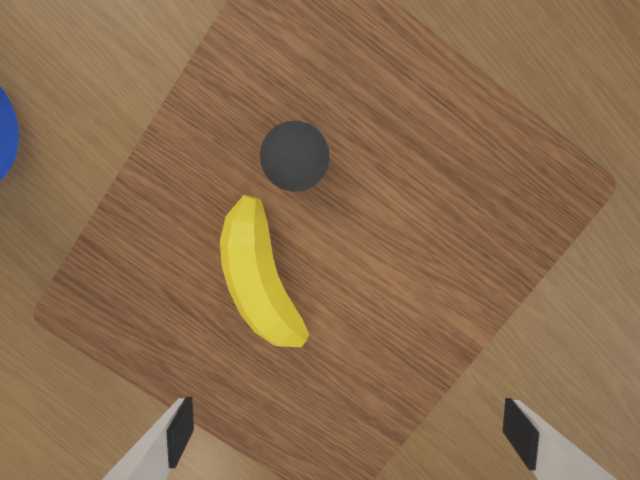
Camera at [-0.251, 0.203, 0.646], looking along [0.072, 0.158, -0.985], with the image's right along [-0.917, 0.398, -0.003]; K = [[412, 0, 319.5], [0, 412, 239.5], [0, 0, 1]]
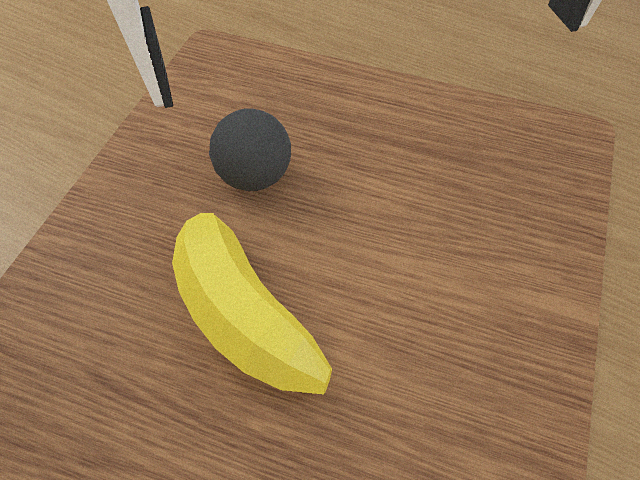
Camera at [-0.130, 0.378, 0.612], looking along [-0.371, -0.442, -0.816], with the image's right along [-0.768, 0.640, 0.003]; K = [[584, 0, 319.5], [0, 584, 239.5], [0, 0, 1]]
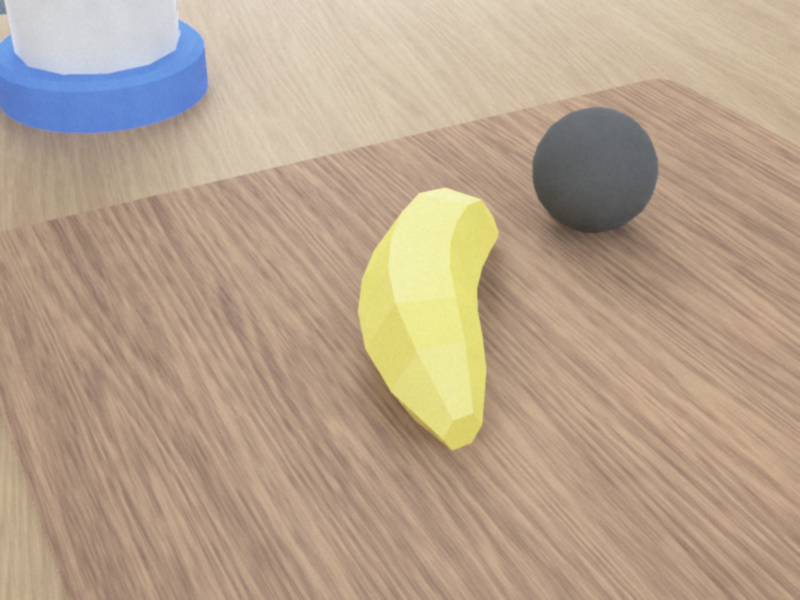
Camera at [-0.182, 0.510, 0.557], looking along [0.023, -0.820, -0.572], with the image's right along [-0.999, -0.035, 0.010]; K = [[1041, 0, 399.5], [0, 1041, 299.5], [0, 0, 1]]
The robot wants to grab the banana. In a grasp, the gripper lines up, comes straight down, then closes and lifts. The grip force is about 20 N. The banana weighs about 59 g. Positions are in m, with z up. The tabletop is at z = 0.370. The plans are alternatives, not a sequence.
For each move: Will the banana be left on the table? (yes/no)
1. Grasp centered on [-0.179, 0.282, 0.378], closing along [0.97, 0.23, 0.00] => no
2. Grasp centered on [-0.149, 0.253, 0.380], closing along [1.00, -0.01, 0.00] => no
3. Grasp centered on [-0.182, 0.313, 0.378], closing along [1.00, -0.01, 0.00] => yes
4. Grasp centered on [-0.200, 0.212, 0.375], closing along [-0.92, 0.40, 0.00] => no
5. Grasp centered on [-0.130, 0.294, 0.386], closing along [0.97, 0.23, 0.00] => yes
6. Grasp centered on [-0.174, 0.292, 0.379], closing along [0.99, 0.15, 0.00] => no
